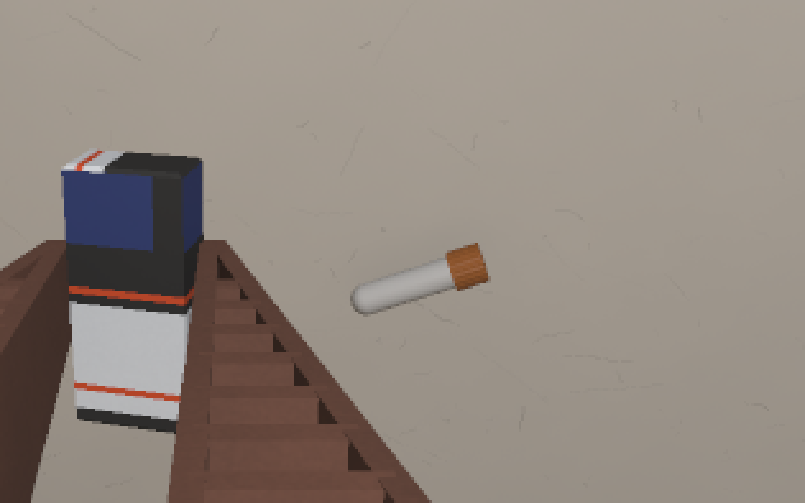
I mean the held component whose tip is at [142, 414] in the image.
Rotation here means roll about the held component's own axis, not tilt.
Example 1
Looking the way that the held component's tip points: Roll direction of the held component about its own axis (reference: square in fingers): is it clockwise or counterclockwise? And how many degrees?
15° clockwise
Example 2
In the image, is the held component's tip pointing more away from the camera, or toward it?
Away
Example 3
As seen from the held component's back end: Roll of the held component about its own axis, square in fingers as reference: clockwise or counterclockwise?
Clockwise
